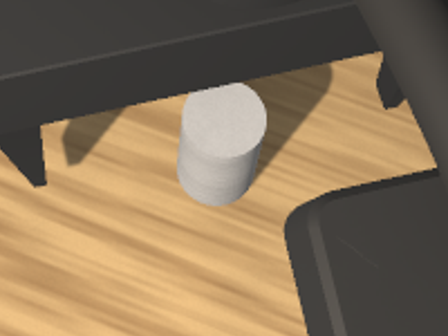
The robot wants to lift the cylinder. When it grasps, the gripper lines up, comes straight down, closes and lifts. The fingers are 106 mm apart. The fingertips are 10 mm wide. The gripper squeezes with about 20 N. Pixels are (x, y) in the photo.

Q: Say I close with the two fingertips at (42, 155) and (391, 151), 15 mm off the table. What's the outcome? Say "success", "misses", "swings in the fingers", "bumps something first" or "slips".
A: success
